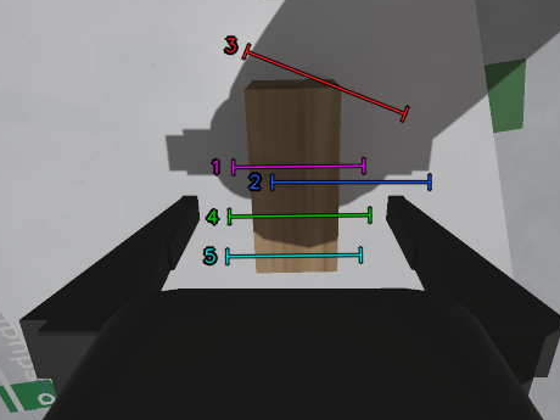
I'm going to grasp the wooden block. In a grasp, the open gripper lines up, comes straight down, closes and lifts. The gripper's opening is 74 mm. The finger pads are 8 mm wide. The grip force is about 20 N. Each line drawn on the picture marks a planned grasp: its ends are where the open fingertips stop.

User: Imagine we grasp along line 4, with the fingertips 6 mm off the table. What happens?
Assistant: It's held firmly, and lifts cleanly.
